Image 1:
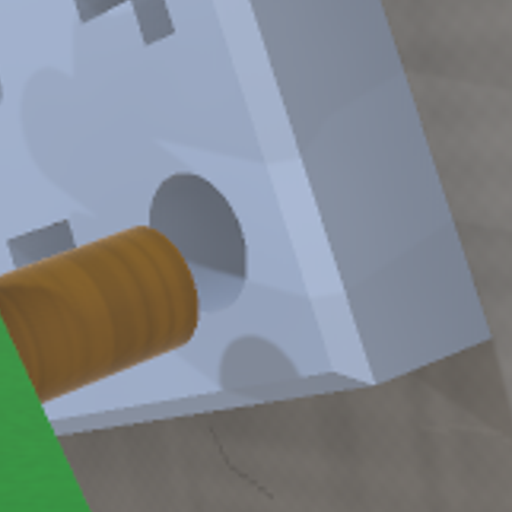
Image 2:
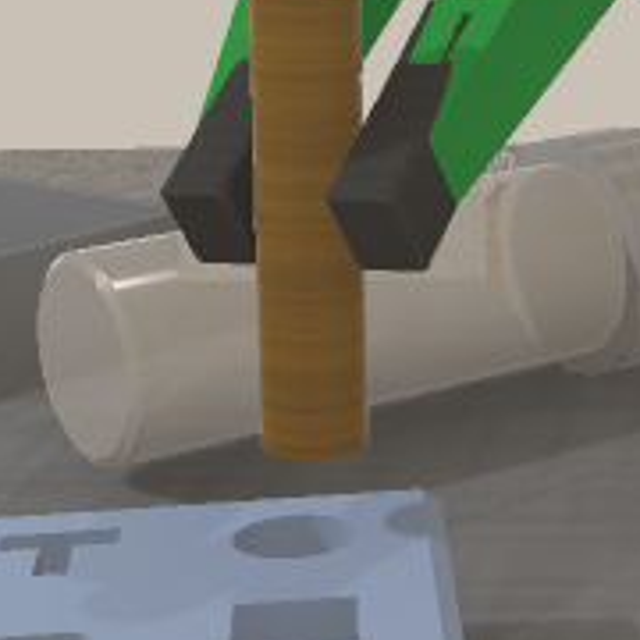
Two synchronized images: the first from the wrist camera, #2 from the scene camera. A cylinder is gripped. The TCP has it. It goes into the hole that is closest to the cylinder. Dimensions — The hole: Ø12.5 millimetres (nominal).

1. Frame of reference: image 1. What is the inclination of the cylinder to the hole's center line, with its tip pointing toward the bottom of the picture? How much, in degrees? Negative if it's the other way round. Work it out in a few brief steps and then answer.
Tip at [154, 287]
10 mm back along its center line: [59, 324]
If it were straight, that would be at [58, 320]
The difference has a component of 4.4 px toward the bottom of the picture
At about 12.57 px/mm, that's 4.4 / 12.57 = 0.4 mm
Its rear end leans asin(0.4 / 10) = 2° that way, so its tip points toward the top of the picture
So: -2

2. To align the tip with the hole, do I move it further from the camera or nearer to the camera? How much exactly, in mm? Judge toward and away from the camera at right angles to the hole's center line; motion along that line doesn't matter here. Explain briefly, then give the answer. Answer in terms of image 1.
Image 1: tip at [154, 287], hole at [196, 243]
Image 2: tip at [314, 442], hole at [295, 535]
Let g be the gap along the axis, d the offset away from image 1's camera, and s the offset downward in image 1
s ≈ 2.4 mm
In image 1 it looks 4.4 mm out along the axis: 0.78 g + 0.62 d - 0.01 s = 4.4
In image 2 it looks 9.1 mm out along the axis: 0.94 g - 0.34 d = 9.1
Solving: g = 8.4 mm, d = -3.5 mm
So: further, 3.5 mm
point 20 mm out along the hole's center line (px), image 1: [10, 304]
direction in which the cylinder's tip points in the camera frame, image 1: [0.83, -0.28, 0.49]
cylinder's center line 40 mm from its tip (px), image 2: [305, 47]
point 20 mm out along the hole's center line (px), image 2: [283, 341]
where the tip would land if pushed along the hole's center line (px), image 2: [319, 522]
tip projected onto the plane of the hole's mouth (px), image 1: [230, 262]
